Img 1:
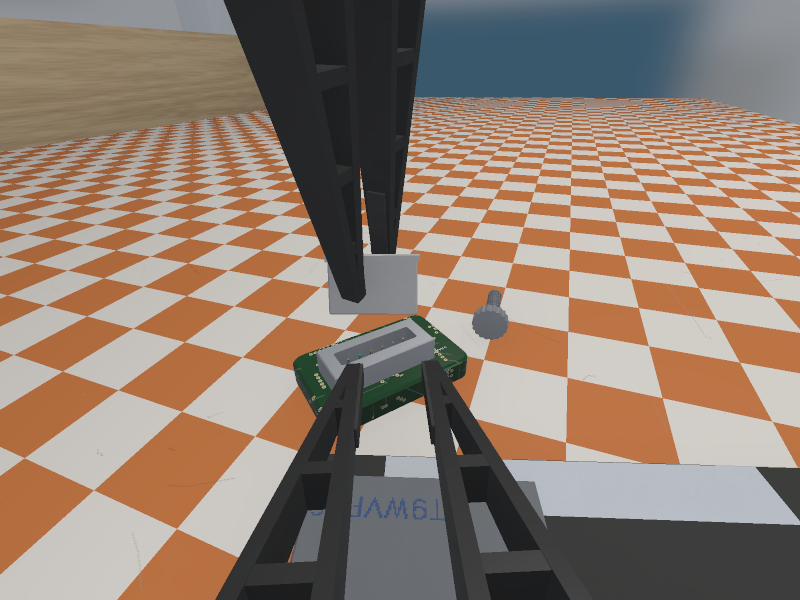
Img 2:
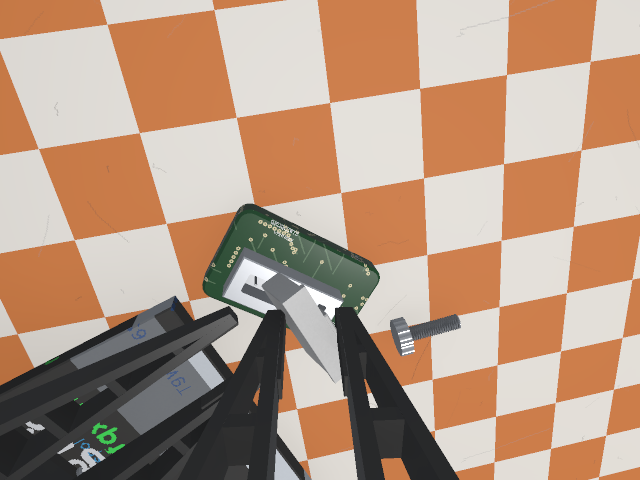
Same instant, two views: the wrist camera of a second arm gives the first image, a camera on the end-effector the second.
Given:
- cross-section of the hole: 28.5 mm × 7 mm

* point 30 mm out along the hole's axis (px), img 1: (371, 264)
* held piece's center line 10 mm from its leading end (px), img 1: (373, 282)
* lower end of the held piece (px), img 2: (293, 313)
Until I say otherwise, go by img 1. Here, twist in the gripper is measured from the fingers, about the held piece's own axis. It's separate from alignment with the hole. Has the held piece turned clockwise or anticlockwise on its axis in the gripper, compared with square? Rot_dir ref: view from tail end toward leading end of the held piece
anticlockwise
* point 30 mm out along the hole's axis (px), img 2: (292, 355)
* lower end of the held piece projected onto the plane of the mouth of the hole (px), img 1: (375, 340)
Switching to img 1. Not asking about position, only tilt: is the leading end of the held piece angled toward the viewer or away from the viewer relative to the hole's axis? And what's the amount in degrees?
20° toward
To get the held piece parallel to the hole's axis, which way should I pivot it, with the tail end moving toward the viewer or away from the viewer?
toward
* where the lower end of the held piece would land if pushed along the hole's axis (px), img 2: (290, 295)
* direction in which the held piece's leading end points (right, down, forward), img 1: [0.00, 0.98, 0.19]
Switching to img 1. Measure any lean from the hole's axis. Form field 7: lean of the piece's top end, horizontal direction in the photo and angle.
Right, 3°
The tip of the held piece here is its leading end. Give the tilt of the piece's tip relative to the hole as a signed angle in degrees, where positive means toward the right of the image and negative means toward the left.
-3°
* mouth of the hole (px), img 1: (376, 344)
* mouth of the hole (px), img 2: (284, 299)
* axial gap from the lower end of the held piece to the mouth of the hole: 11.6 mm
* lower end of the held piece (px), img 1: (374, 312)
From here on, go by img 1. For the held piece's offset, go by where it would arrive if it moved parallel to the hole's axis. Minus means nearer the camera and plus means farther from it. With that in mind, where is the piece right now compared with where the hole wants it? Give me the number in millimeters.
+2.3 mm
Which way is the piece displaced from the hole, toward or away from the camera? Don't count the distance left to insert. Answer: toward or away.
away
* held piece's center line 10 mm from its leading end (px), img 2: (307, 325)
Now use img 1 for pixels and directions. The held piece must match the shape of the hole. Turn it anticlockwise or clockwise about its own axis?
anticlockwise
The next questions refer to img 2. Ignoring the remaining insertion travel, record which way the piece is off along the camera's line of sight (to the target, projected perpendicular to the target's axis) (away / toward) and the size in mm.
Toward, 1.2 mm
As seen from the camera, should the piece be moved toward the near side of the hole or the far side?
far
